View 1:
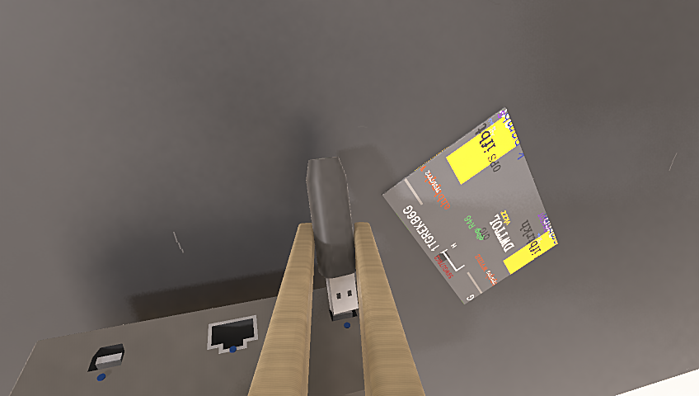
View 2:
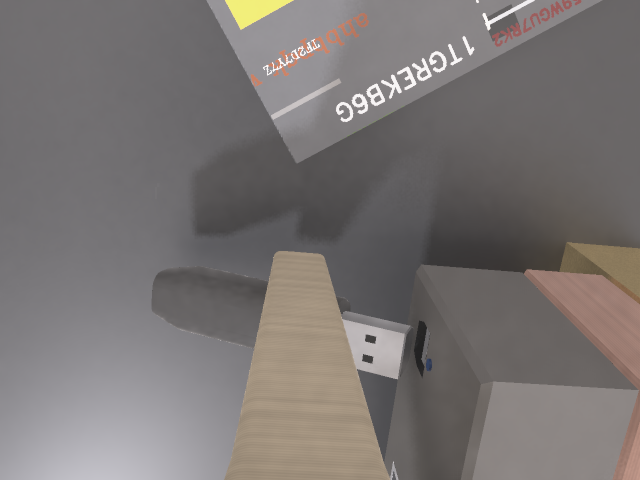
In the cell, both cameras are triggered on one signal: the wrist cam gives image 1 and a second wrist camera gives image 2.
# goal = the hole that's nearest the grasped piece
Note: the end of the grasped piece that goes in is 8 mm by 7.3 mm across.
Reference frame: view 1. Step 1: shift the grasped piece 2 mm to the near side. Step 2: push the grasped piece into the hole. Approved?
No. That move goes the wrong way. Tilt the grasped piece's rear end 7° right and 24° to the near side, pivoting on its tip. Roll it 5° clockwise, as seen from its rear end. Move the grasped piece 2 mm to the far side. Then guide it straight in.
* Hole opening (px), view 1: (341, 309)
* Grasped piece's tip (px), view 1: (342, 307)
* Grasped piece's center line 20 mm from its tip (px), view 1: (334, 246)
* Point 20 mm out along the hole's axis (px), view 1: (342, 262)
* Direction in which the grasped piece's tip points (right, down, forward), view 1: [0.12, 0.98, 0.14]
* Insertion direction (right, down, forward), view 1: [-0.01, 0.85, 0.53]
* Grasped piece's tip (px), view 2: (407, 349)
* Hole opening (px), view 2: (421, 345)
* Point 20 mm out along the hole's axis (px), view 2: (304, 338)
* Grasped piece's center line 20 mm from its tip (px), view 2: (297, 323)
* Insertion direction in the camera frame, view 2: [0.99, 0.08, 0.11]
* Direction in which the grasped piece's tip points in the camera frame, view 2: [0.93, 0.18, -0.31]
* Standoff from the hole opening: 3 mm
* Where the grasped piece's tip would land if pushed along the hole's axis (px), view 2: (423, 350)
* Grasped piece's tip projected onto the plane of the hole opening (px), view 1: (342, 313)
